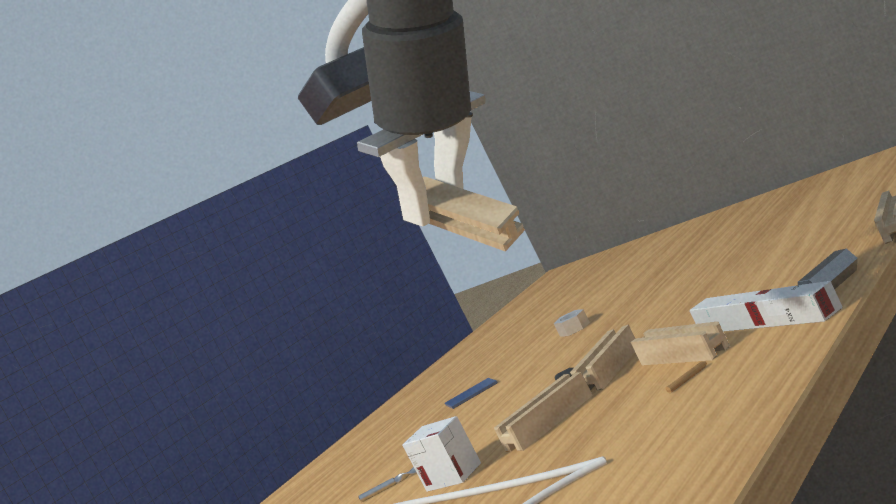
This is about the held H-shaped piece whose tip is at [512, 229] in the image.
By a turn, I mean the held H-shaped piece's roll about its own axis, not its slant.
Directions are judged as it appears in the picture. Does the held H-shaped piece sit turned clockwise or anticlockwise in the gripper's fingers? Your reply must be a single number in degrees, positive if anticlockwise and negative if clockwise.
17.3

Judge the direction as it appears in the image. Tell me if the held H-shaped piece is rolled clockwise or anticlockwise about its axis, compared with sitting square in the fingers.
anticlockwise

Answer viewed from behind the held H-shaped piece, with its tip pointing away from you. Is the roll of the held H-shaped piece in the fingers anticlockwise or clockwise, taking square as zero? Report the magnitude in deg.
17.3° clockwise

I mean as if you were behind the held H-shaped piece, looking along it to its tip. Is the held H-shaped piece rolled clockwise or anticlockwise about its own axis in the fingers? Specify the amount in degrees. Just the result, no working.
17.3° clockwise
